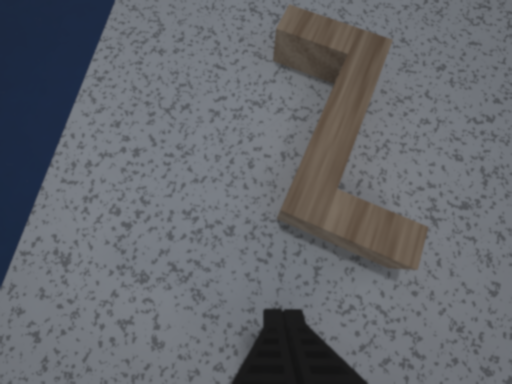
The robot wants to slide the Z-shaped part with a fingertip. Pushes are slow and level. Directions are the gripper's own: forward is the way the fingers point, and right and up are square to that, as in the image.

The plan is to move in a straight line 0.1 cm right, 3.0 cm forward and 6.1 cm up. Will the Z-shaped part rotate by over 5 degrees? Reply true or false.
true

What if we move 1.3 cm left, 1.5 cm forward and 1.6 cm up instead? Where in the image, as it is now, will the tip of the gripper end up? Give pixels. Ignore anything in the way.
[252, 269]
